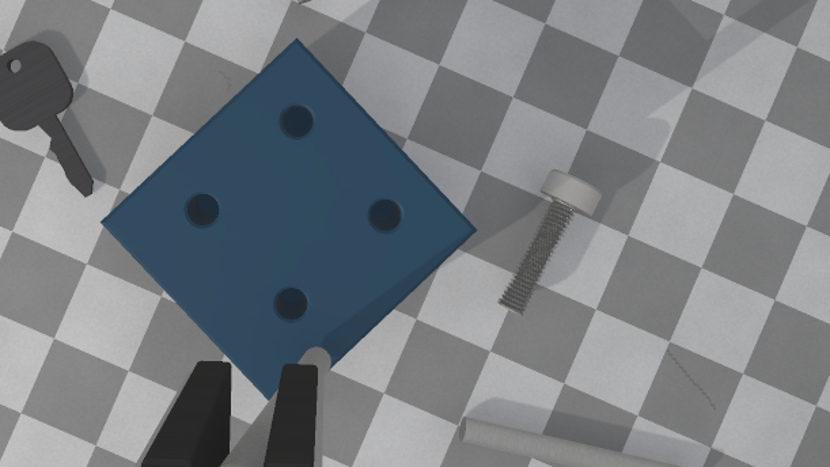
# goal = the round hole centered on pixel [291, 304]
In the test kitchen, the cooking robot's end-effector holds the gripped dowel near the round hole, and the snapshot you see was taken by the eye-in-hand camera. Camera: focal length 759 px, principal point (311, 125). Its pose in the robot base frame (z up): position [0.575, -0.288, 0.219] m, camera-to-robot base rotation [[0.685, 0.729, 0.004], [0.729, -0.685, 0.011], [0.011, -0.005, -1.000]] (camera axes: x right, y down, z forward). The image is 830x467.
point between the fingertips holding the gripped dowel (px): (255, 435)

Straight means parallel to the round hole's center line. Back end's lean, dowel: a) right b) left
b

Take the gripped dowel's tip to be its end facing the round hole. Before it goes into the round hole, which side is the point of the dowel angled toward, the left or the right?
It's angled toward the right.
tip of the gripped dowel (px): (317, 361)
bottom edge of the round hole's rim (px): (291, 320)

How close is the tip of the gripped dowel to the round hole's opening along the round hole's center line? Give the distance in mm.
Can't tell exactly when looking along the axis: about 0 to 11 mm. A side view would help.
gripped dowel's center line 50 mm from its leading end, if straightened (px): (322, 454)

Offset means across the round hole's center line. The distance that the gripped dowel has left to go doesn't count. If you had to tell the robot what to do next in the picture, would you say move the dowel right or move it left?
I'd say move it left.

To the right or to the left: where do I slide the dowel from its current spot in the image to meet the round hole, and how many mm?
To the left, 6 mm

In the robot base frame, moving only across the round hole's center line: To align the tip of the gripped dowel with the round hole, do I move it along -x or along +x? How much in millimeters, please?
-x, 13 mm

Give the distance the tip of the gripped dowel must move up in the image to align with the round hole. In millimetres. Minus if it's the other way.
12

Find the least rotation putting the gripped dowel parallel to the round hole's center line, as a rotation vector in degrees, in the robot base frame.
[-8, 9, 0]
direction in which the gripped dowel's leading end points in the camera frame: [0.19, 0.03, 0.98]

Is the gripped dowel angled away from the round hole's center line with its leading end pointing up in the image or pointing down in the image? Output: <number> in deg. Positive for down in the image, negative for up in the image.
1

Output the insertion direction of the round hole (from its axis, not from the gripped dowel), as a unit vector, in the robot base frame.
[0.00, 0.00, -1.00]
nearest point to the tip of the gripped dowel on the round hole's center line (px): (291, 307)
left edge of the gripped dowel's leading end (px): (303, 360)
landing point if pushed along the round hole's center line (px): (316, 357)
